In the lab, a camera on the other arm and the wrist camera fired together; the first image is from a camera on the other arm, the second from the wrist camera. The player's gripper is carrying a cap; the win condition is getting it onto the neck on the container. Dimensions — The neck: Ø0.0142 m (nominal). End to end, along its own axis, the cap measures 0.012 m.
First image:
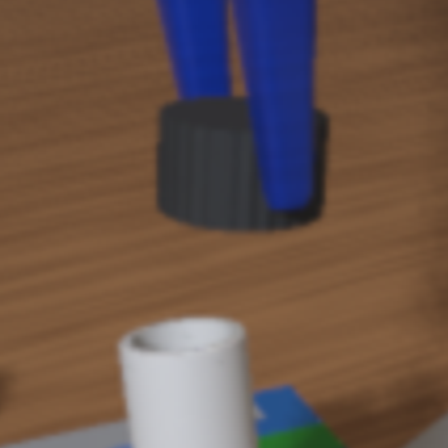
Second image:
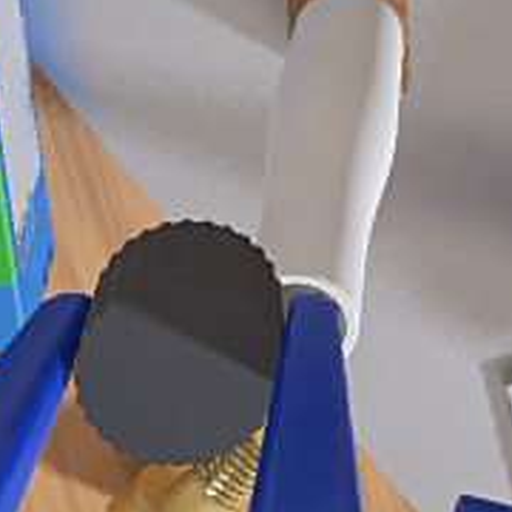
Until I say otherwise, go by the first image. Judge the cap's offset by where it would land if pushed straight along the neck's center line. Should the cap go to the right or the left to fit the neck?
It should go to the left.
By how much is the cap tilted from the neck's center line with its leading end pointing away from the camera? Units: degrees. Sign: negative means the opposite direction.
6
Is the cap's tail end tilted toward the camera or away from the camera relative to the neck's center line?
Toward
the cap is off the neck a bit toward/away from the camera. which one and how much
away, 12.6 mm
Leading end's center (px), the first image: (240, 208)
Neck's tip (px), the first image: (182, 335)
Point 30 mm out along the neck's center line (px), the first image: (150, 67)
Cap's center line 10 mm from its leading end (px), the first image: (243, 126)
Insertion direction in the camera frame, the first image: [0.10, 0.97, 0.24]
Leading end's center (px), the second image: (189, 306)
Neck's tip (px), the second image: (297, 325)
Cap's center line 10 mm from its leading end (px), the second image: (180, 364)
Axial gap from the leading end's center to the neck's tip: 11.4 mm
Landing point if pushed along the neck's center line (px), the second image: (209, 241)
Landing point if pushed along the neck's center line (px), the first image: (249, 299)
